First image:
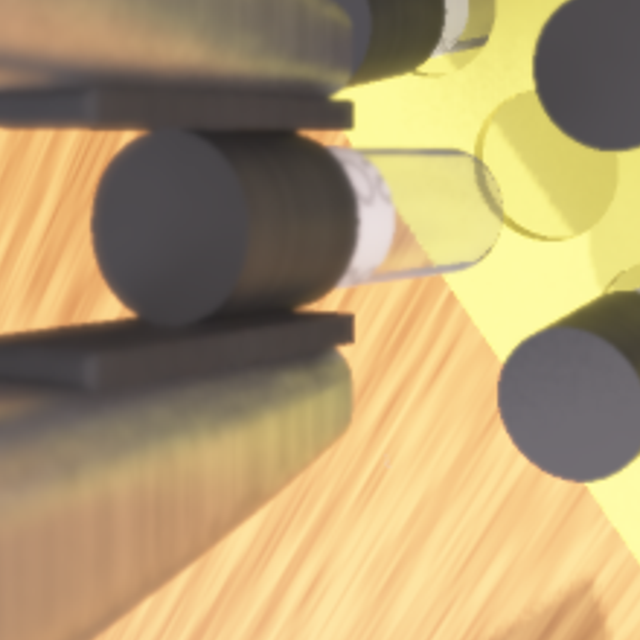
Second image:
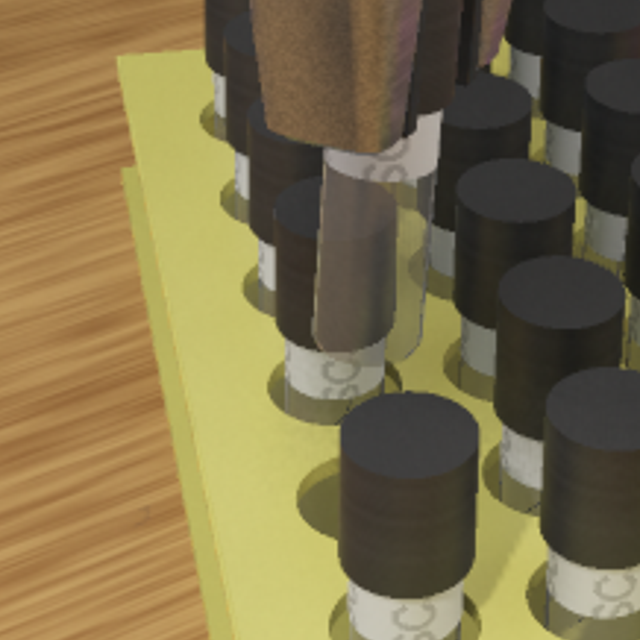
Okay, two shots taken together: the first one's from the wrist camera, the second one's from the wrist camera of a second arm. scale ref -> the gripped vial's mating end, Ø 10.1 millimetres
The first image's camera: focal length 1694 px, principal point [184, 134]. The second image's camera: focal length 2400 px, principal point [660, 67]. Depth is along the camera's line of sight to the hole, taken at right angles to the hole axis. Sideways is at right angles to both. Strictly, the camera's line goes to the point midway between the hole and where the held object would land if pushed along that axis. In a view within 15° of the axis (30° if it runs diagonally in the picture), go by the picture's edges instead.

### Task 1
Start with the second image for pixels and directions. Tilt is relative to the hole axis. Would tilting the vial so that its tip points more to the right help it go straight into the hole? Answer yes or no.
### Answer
yes
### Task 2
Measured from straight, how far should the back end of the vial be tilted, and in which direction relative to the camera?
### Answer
8°, toward the camera
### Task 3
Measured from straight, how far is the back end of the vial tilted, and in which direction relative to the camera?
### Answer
8°, away from the camera
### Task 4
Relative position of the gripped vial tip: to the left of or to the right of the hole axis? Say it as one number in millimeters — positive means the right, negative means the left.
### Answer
-0.3
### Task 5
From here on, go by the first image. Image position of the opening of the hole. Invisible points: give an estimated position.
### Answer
[544, 165]
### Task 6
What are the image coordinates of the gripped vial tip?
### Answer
[450, 209]
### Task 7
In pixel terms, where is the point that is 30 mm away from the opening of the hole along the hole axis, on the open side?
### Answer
[383, 226]
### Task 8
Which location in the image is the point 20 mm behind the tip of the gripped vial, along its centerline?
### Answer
[322, 217]
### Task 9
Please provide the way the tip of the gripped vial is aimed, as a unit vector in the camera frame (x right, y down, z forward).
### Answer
[0.58, 0.01, 0.81]
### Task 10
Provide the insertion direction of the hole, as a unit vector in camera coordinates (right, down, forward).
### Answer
[0.57, -0.14, 0.81]
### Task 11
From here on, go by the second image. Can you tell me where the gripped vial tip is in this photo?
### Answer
[366, 342]
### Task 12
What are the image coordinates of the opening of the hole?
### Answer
[367, 496]
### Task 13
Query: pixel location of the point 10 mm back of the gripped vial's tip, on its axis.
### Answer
[374, 245]
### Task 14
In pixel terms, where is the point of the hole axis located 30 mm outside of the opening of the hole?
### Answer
[371, 237]
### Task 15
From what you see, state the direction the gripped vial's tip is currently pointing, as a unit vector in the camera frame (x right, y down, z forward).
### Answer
[-0.11, 0.93, 0.36]
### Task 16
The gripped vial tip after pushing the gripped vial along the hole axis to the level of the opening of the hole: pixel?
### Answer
[364, 501]
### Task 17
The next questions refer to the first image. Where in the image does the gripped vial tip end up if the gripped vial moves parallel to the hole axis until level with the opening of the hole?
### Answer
[544, 173]
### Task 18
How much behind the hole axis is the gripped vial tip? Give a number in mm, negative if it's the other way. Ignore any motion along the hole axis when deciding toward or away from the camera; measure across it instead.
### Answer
0.2
